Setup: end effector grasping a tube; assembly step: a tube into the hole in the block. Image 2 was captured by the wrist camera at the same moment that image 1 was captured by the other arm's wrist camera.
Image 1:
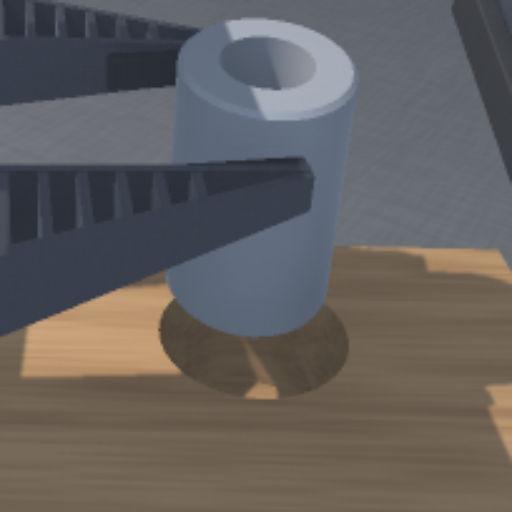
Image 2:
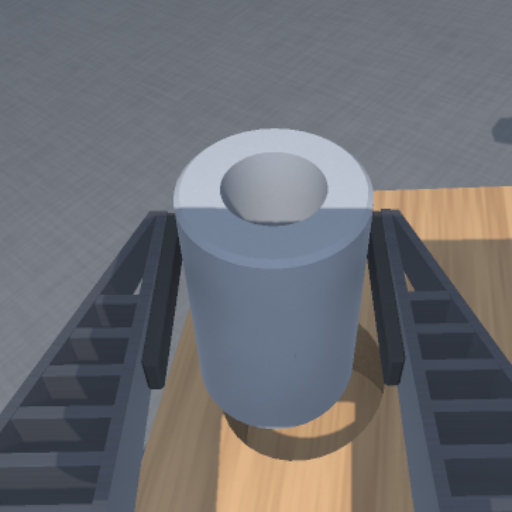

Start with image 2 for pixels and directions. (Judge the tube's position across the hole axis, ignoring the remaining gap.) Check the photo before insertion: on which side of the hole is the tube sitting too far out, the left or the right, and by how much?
The left, 3.3 mm

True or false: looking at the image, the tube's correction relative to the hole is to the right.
True

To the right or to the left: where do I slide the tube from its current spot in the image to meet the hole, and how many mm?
To the right, 3.3 mm

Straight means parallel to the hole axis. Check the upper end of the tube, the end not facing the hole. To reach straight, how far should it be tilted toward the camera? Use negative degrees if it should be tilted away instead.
-3.7°

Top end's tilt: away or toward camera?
toward

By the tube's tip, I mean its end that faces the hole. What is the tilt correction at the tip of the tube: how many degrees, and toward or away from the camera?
3.7° toward the camera

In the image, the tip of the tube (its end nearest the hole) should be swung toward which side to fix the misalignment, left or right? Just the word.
right
